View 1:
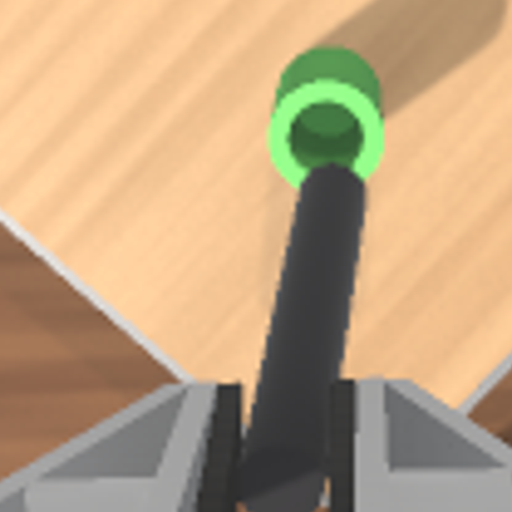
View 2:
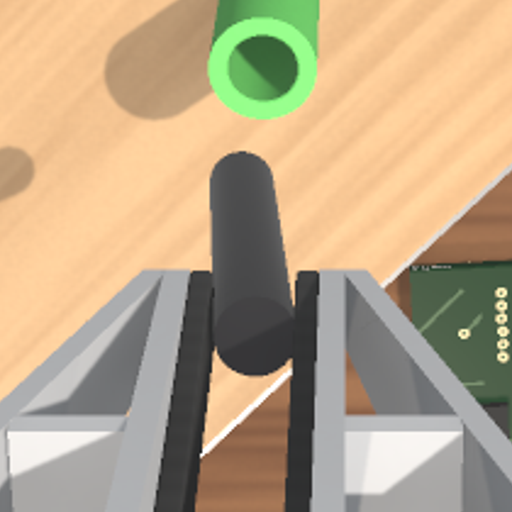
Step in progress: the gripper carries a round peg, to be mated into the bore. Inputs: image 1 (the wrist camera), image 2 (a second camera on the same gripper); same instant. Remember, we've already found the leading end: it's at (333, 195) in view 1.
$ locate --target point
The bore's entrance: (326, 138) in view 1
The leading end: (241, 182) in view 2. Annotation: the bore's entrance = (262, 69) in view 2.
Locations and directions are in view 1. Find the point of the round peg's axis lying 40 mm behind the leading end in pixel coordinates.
(287, 445)

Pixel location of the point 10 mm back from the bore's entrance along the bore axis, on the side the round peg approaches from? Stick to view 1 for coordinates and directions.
(324, 160)

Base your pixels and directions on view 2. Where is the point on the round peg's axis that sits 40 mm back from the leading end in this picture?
(253, 315)

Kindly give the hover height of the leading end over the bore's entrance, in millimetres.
26 mm

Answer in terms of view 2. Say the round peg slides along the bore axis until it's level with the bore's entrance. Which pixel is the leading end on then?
(253, 73)

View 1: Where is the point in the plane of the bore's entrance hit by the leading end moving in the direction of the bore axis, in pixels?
(336, 134)

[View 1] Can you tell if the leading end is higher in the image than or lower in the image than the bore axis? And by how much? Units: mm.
0 mm

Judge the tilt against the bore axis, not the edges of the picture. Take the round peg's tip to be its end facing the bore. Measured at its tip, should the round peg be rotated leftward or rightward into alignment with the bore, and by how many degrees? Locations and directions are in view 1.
Leftward, 4°

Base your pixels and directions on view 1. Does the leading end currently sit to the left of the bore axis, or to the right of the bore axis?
right

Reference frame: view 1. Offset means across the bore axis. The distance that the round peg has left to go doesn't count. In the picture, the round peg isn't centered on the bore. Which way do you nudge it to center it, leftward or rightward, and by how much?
Leftward, 1 mm

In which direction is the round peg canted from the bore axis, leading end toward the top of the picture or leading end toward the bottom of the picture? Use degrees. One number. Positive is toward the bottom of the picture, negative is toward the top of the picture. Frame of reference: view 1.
-11

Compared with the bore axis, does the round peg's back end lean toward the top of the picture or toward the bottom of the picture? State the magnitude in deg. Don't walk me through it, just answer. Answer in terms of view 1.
down, 11°

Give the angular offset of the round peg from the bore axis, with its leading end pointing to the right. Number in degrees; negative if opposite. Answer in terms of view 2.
-3

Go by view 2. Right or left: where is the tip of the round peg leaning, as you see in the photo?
left
